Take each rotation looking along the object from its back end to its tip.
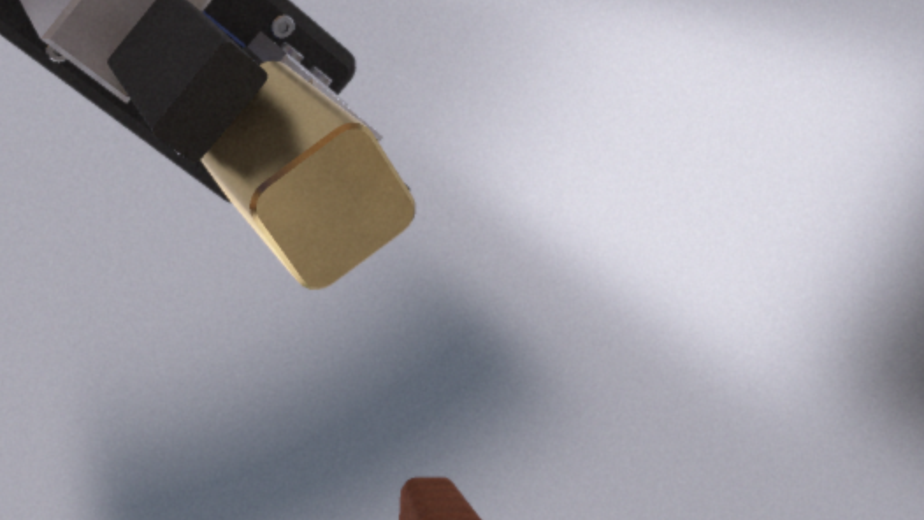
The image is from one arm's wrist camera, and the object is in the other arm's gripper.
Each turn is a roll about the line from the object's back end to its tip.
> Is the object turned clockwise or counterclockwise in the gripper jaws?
counterclockwise
